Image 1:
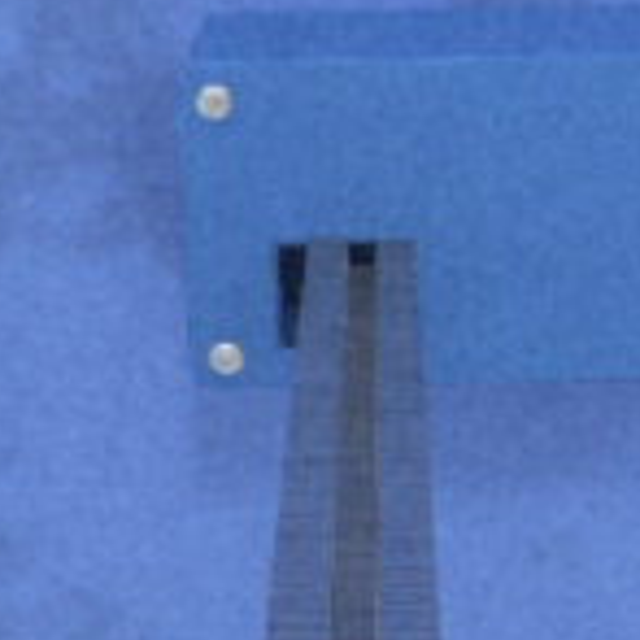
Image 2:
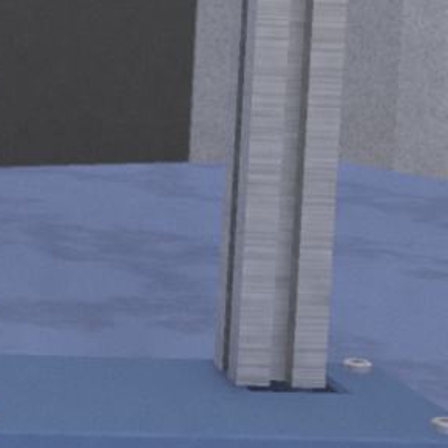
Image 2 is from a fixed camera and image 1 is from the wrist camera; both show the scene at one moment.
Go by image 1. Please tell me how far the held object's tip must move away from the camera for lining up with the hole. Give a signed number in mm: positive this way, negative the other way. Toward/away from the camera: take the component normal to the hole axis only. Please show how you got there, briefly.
Image 1: tip at (361,287), hole at (335,298)
Image 2: tip at (268,375), hole at (285,379)
Let g be the gap along the axis, d the offset away from image 1's camera, and s the offset to the right in image 1
s ≈ 3.7 mm
In image 1 it looks -1.8 mm out along the axis: 0.39 g + 0.92 d - 0.02 s = -1.8
In image 2 it looks 0.4 mm out along the axis: 0.97 g + 0.22 d - 0.06 s = 0.4
Solving: g = 1.2 mm, d = -2.4 mm
Final answer: 2.4
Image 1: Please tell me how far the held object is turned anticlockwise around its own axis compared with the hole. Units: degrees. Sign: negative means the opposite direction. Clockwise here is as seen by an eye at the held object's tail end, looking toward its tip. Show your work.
Across its tip, its midline runs from (308,286) to (413,288)
Matched to the hole, that would run from (308,288) to (413,286)
So it's rolled about 2° clockwise
Final answer: -2
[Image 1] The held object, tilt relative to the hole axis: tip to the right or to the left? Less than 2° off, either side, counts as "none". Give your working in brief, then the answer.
Tip at (361,287)
50 mm back along its center line: (357,461)
If it were straight, that would be at (357,461)
The difference has a component of 0.5 px to the left
At about 8.88 px/mm, that's 0.5 / 8.88 = 0.1 mm
Its tail end leans asin(0.1 / 50) = 0° that way
Final answer: none
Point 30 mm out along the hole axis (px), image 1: (329,393)
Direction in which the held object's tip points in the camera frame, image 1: [-0.01, -0.25, 0.97]
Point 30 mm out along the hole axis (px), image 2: (294,207)
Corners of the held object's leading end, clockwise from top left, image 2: (213,363), (298,366), (324,388), (236,385)
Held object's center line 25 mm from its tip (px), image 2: (275,231)
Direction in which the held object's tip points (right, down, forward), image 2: [-0.04, 1.00, 0.05]
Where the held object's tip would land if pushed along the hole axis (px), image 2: (267,382)
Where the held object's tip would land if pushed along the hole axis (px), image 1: (361,284)
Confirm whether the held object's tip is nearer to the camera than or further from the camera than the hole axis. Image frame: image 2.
Nearer
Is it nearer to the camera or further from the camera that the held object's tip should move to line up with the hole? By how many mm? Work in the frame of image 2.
3.3 mm further
